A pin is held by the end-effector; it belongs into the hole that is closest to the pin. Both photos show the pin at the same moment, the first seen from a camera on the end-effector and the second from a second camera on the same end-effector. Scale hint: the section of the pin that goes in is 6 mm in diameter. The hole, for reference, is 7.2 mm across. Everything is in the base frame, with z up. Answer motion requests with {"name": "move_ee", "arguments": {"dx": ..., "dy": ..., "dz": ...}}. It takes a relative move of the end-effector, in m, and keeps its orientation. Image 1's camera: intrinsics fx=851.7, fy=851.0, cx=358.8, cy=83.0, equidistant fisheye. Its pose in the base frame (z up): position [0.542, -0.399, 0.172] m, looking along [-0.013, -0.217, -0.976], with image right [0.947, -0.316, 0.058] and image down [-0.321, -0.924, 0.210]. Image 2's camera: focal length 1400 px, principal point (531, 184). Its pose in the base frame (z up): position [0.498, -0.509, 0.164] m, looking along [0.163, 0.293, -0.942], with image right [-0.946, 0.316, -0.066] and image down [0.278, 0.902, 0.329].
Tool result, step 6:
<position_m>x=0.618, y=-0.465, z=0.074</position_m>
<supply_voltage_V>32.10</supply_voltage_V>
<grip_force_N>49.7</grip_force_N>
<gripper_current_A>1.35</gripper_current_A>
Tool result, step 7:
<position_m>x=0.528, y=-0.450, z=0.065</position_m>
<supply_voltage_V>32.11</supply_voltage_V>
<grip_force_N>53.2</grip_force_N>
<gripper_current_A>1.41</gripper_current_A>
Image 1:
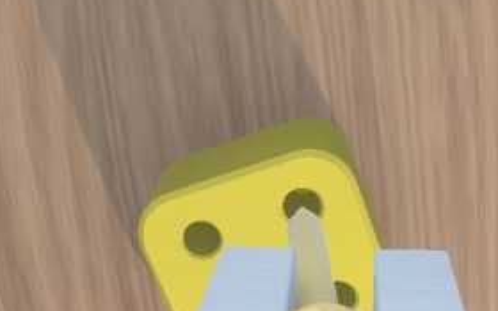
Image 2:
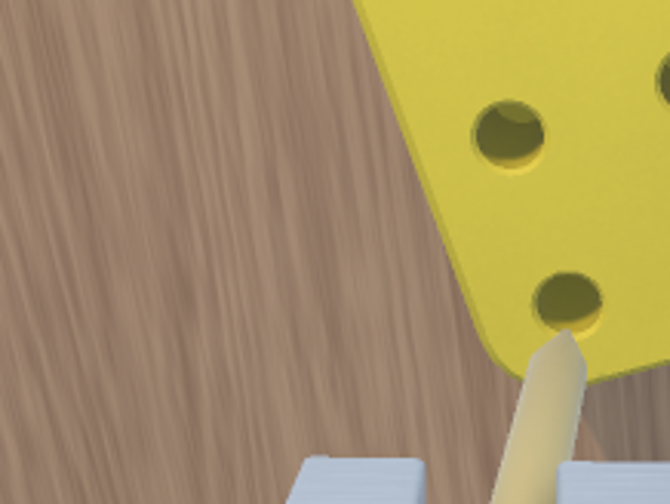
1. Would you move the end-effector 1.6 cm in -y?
{"name": "move_ee", "arguments": {"dx": 0.000, "dy": -0.016, "dz": 0.000}}

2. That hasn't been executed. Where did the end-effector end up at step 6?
x=0.618, y=-0.465, z=0.074
